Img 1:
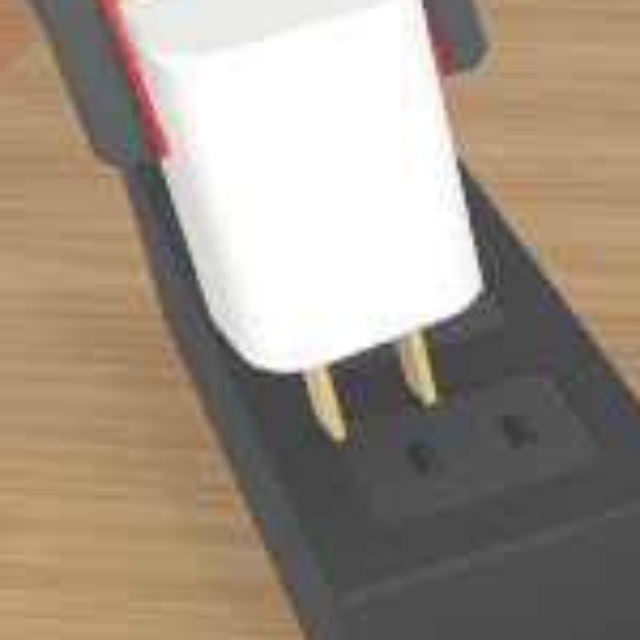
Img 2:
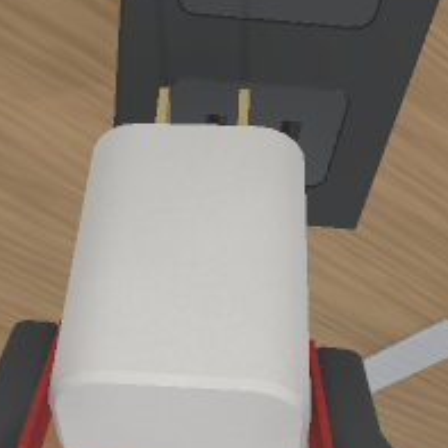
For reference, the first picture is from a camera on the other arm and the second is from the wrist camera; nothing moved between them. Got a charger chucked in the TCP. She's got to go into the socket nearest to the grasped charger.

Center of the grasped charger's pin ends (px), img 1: [377, 411]
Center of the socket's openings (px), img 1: [467, 441]
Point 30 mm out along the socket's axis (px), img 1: [431, 244]
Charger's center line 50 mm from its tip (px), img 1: [284, 65]
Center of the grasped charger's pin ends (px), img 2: [204, 101]
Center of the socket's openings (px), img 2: [250, 135]
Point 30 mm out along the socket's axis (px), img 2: [254, 277]
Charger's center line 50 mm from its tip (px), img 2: [183, 371]
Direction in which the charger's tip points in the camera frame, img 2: [0.10, -0.74, 0.67]
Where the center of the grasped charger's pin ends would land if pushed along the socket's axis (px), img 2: [204, 91]
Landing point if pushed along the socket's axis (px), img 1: [381, 425]
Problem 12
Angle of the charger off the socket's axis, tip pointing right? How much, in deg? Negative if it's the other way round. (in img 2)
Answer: 2
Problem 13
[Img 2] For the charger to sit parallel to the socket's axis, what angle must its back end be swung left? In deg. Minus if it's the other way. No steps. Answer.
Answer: -2
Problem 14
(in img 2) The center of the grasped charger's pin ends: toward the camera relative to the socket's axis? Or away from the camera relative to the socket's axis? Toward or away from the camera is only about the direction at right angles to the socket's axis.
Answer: Toward
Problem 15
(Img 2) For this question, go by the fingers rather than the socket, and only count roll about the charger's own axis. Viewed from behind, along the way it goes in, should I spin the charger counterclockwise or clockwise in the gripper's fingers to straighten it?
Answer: clockwise
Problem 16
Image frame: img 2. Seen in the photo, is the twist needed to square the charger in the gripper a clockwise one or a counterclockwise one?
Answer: It's a clockwise twist.
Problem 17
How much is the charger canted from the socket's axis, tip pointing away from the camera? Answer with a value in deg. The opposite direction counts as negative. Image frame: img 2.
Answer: 0
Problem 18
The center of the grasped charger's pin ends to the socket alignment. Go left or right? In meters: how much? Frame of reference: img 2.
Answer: Right, 0.0076 m
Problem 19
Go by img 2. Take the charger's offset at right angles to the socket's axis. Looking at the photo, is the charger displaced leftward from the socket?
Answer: Yes
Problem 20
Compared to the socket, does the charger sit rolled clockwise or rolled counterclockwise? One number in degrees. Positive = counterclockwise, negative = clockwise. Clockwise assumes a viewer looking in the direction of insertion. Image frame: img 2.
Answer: 7
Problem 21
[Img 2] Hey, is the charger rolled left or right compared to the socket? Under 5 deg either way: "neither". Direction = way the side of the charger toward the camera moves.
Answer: Left
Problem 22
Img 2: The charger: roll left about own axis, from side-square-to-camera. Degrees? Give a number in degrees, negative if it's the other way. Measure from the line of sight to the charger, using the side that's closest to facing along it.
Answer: 4
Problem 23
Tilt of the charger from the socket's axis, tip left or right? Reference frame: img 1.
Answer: Right
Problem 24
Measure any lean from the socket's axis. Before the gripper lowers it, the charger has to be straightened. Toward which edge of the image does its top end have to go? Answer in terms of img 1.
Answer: Right
